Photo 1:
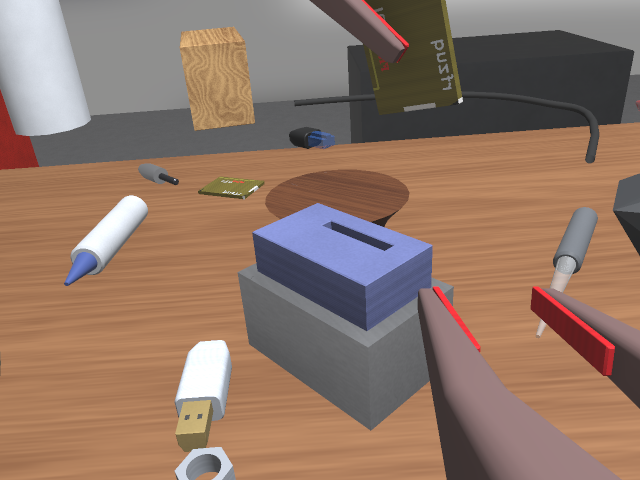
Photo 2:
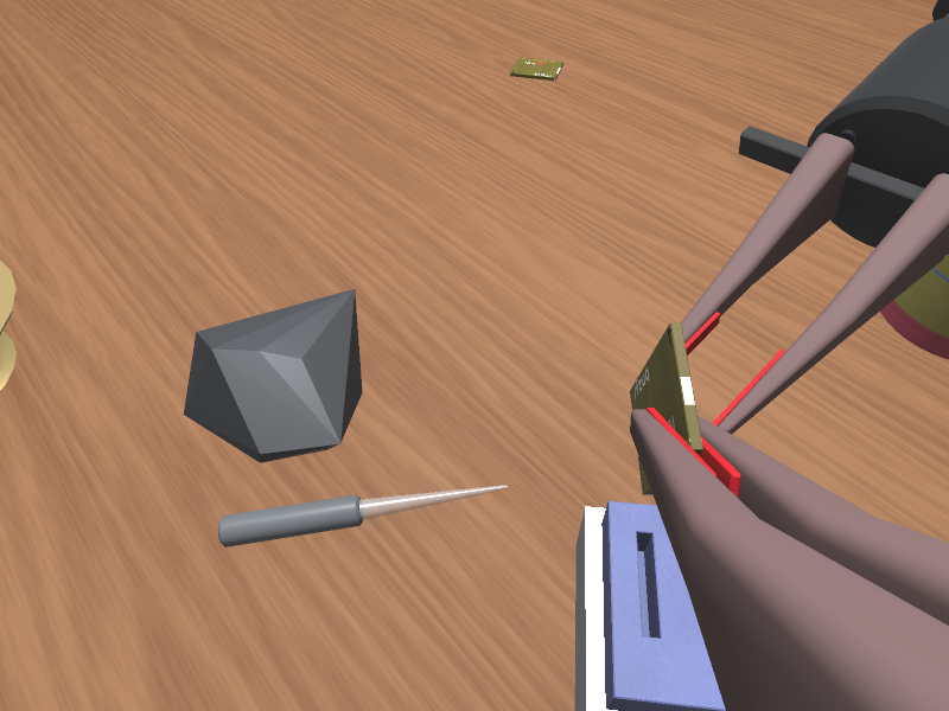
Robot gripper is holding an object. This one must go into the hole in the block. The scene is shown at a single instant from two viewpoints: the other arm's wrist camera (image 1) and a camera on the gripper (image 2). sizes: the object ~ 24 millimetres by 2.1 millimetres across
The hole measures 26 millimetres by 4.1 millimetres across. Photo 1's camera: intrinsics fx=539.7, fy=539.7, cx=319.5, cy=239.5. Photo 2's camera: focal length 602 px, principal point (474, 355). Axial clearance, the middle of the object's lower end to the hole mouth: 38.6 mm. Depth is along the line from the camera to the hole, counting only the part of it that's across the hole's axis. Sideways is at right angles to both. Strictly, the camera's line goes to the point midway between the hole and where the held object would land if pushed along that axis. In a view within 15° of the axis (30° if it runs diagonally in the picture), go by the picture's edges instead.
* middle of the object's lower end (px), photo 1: (418, 109)
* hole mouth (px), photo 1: (356, 234)
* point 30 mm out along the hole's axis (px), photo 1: (352, 138)
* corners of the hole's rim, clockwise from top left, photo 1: (321, 224), (330, 220), (393, 244), (384, 250)
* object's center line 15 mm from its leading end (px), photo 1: (406, 49)
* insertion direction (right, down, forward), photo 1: [0.07, 0.88, 0.46]
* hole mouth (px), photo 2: (648, 581)
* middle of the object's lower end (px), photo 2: (640, 441)
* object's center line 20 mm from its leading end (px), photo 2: (666, 408)
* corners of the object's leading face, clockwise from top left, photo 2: (629, 391), (638, 391), (652, 495), (642, 495)
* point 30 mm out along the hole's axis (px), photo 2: (674, 533)
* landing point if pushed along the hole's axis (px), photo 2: (615, 516)
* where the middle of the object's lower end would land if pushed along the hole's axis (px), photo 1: (416, 242)
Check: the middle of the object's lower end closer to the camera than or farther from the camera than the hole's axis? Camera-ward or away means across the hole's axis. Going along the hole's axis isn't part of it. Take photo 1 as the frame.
closer
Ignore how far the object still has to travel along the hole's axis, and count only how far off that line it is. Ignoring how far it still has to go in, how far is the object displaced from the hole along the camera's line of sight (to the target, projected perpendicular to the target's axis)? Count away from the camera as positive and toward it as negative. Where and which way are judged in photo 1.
-5.3 mm
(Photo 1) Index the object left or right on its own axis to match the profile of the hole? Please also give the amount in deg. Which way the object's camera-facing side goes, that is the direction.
6° left
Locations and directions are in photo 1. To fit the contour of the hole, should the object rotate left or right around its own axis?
left
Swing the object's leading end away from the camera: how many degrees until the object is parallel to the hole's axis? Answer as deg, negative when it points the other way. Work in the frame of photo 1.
6
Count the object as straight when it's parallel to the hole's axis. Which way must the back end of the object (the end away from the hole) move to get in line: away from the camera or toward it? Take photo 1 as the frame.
Toward it
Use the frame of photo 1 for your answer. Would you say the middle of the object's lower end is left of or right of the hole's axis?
right
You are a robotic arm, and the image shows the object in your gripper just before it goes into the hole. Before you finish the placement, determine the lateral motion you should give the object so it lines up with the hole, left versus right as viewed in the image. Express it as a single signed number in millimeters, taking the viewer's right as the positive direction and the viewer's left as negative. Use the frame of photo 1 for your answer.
-17.7 mm
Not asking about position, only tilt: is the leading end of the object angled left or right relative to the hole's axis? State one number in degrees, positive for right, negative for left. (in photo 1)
12
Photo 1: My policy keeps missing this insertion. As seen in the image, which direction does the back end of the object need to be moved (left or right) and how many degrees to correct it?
Right, 12 degrees
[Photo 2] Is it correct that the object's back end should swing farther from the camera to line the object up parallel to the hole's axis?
yes
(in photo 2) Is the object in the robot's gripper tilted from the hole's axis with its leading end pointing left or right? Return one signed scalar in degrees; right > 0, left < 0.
-8
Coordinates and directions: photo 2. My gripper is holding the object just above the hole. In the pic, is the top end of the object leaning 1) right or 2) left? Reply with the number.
1
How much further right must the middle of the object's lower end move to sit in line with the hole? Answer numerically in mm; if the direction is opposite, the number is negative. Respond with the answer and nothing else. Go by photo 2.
13.7
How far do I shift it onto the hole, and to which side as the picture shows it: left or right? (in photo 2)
13.7 mm to the right
